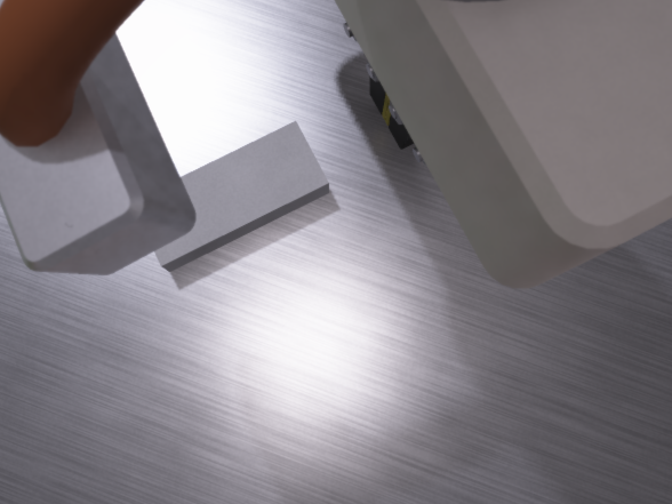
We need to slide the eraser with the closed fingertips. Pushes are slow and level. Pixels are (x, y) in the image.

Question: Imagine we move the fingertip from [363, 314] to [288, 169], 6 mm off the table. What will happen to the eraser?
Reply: It slides, and turns counterclockwise by about 40° (seen from above).
